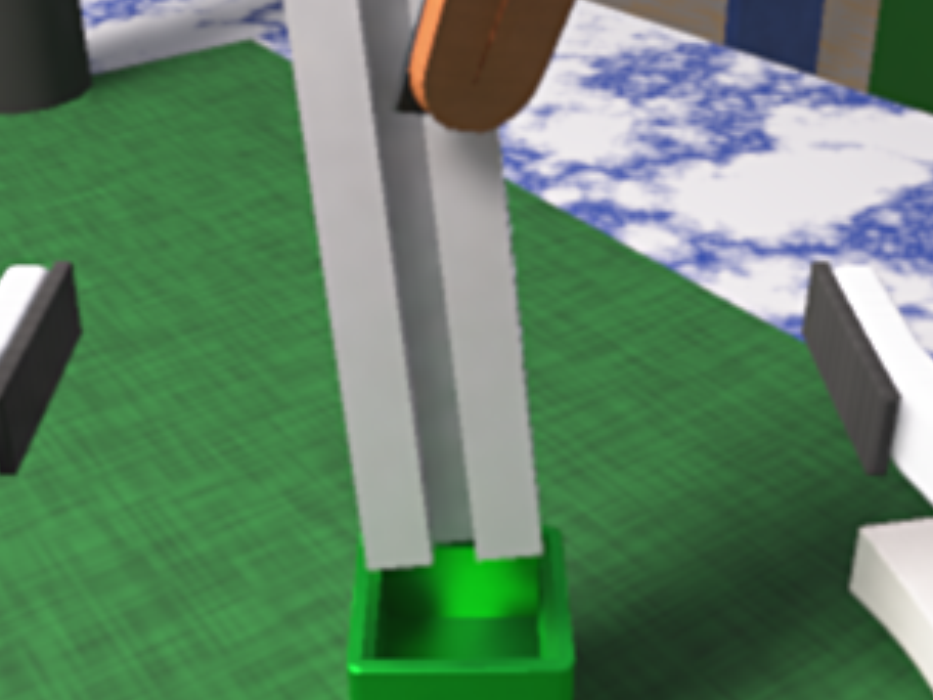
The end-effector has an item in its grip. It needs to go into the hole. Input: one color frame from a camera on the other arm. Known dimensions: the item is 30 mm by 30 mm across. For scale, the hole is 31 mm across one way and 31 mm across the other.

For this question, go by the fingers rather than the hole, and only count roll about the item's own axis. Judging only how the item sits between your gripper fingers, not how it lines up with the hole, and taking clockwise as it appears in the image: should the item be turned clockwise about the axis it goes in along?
No
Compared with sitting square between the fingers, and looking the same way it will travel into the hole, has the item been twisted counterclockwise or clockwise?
clockwise
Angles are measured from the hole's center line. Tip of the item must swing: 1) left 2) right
1
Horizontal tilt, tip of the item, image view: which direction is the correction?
Left
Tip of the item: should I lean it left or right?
Left.
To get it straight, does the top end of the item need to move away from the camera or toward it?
Toward
